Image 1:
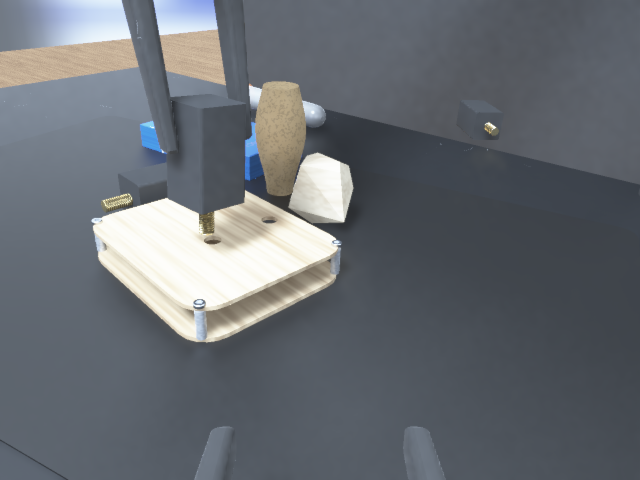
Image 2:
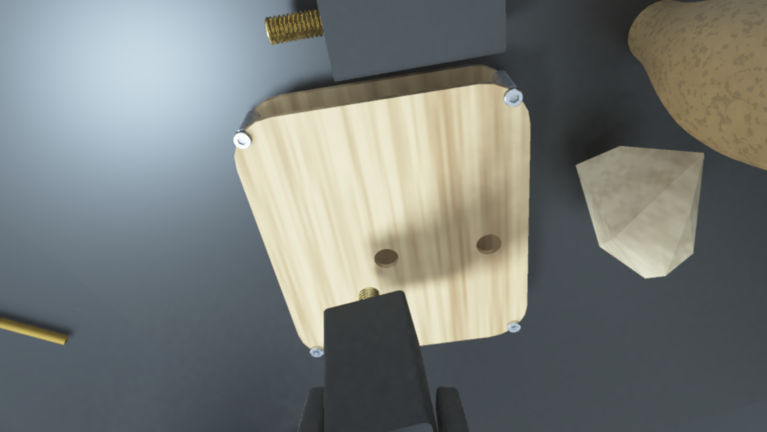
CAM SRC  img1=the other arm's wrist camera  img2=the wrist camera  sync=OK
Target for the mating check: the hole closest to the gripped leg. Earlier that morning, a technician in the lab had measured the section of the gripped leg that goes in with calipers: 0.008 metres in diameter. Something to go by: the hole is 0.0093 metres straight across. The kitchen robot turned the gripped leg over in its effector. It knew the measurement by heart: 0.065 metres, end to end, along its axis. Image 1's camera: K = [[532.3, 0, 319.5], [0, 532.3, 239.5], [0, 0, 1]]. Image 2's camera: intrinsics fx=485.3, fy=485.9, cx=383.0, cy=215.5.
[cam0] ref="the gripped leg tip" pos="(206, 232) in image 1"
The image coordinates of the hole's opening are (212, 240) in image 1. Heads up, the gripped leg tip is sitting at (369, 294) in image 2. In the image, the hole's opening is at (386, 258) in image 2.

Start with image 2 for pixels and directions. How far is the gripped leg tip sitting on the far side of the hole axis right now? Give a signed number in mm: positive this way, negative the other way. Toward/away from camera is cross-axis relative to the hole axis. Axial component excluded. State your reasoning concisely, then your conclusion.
Image 2: tip at (369, 294), hole at (386, 258)
Image 1: tip at (206, 232), hole at (212, 240)
Let g be the gap along the axis, d the offset away from image 2's camera, and s the offset to the right in image 2
s ≈ -6.8 mm
In image 2 it looks 12.8 mm out along the axis: 0.64 g + 0.77 d + 0.02 s = 12.8
In image 1 it looks 4.1 mm out along the axis: 0.88 g - 0.44 d + 0.2 s = 4.1
Solving: g = 10.3 mm, d = 8.2 mm
So: +8.2

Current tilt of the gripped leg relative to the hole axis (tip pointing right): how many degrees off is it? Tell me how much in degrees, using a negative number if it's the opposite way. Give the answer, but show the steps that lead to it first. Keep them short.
Tip at (369, 294)
50 mm back along its center line: (382, 413)
If it were straight, that would be at (370, 418)
The difference has a component of 13.0 px right
At about 3.54 px/mm, that's 13.0 / 3.54 = 3.7 mm
Its tail end leans asin(3.7 / 50) = 4° that way, so its tip points left
So: -4

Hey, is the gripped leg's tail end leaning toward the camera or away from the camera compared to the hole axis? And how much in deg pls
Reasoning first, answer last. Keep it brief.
Tip at (369, 294)
50 mm back along its center line: (382, 413)
If it were straight, that would be at (370, 418)
The difference has a component of 4.4 px toward the camera
At about 2.09 px/mm, that's 4.4 / 2.09 = 2.1 mm
Its tail end leans asin(2.1 / 50) = 2° that way, so its tip points away from the camera
So: toward, 2°
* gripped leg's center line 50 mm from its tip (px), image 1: (205, 133)
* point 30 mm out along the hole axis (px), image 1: (209, 187)
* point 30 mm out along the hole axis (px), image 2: (389, 317)
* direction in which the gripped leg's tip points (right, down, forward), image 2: [-0.10, -0.53, 0.84]
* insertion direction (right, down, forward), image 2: [-0.03, -0.57, 0.82]
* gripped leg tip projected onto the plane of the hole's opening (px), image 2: (369, 275)
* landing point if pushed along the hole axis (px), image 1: (207, 250)
